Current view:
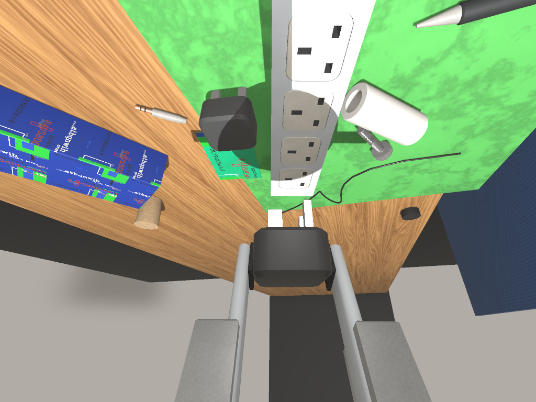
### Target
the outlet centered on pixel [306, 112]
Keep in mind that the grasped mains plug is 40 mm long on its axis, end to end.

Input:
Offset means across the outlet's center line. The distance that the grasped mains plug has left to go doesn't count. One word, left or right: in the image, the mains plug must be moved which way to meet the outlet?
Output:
right
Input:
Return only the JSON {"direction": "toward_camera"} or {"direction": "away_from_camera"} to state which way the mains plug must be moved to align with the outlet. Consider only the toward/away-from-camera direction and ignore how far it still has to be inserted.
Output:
{"direction": "away_from_camera"}
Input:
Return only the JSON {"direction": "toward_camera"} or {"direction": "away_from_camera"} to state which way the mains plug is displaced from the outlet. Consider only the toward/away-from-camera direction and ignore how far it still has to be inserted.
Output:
{"direction": "toward_camera"}
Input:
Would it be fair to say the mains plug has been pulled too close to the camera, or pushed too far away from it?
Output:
pulled
